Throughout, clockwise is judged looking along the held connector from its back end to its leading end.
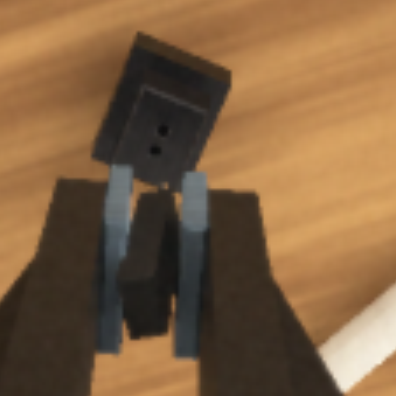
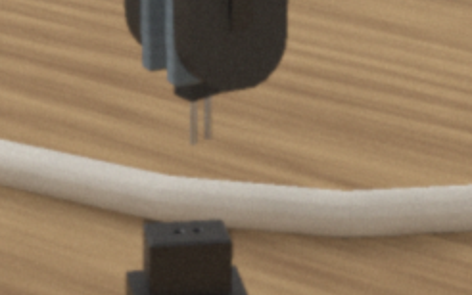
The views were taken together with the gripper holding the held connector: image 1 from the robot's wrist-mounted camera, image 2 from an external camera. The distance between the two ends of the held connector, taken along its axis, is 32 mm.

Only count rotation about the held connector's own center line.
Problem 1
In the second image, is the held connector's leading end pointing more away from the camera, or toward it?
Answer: away
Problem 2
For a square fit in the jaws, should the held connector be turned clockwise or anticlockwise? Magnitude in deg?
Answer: 15° clockwise
